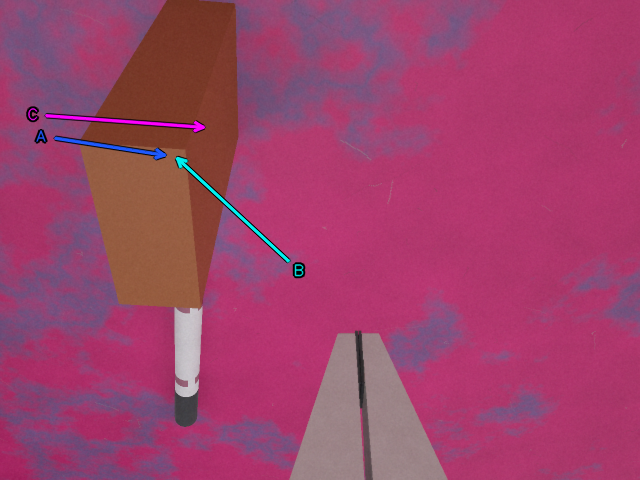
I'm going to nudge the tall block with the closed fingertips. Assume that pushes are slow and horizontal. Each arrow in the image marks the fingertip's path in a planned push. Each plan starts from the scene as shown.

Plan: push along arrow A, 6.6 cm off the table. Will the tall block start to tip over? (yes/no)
yes

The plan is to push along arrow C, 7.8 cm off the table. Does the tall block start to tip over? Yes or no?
Yes
